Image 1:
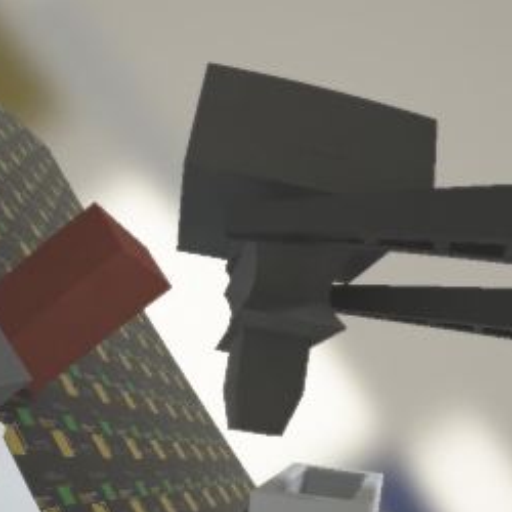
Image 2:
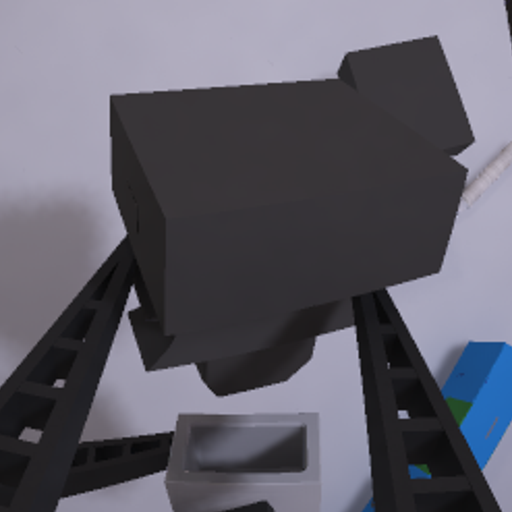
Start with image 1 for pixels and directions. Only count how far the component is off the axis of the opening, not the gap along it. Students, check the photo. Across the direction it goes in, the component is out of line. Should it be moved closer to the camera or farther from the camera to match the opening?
Closer
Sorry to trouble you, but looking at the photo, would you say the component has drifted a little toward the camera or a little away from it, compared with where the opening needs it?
away
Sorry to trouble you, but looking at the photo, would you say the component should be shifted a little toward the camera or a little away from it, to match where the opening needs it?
toward
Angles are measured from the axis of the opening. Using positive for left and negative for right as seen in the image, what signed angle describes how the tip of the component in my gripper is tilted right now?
2.5°
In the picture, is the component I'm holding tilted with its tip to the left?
Yes
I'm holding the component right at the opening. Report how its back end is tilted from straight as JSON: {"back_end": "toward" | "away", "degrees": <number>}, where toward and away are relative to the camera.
{"back_end": "away", "degrees": 8.5}
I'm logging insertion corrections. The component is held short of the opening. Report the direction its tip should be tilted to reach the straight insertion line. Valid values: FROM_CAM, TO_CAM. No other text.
FROM_CAM
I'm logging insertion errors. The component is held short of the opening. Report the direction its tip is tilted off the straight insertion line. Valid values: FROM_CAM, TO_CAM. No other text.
TO_CAM
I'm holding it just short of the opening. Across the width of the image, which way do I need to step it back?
To the right.
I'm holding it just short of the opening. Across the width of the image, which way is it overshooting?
To the left.
